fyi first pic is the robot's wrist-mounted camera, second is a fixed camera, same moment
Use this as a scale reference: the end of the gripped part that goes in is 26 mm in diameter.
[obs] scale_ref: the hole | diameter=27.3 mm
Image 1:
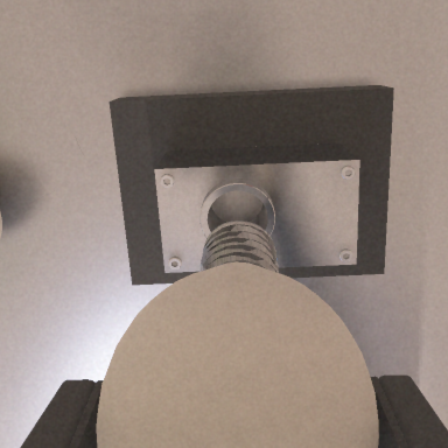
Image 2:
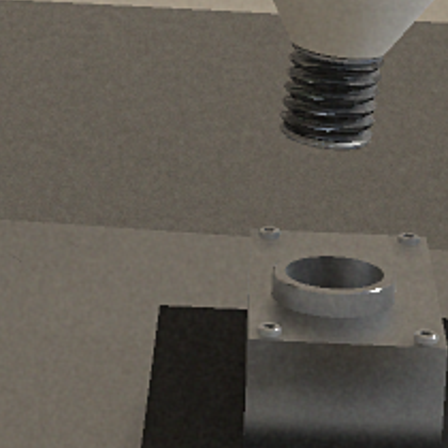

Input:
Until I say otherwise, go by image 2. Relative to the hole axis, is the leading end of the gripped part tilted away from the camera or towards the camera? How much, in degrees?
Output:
Away, 1 deg
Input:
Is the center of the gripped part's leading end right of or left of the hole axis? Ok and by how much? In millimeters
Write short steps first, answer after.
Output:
Leading end at (324, 135), hole at (334, 272)
Gap along the axis ≈ 39.2 mm
Pushed straight in, it lands at (317, 271)
Its miss has a component of 17.0 px left
Scale that way ≈ 3.63 px/mm
Offset = 17.0 / 3.63 = 4.7 mm
So: Left, 4.7 mm
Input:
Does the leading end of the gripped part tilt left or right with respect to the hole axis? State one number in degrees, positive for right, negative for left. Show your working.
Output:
Leading end at (324, 135)
30 mm back along its center line: (340, 30)
If it were straight, that would be at (330, 28)
The difference has a component of 10.5 px right
At about 3.75 px/mm, that's 10.5 / 3.75 = 2.8 mm
Its back end leans asin(2.8 / 30) = 5° that way, so its leading end points left
So: -5
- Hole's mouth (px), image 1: (237, 219)
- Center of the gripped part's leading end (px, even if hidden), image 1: (239, 250)
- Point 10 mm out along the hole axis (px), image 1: (237, 228)
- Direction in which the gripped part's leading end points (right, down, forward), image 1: [0.02, -0.34, 0.94]
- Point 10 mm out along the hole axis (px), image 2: (336, 238)
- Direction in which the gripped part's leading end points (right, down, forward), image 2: [-0.10, 0.94, 0.34]
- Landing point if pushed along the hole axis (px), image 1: (237, 209)
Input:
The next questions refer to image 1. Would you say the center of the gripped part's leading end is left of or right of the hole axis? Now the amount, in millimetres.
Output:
Right, 0.2 mm
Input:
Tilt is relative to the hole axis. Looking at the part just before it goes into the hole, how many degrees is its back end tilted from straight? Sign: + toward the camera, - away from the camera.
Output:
-5°
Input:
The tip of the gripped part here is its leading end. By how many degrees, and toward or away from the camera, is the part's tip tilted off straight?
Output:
5 degrees, toward the camera.
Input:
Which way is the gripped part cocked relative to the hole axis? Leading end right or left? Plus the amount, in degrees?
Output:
Right, 1 deg
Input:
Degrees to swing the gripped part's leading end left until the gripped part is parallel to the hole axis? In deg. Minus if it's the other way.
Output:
1
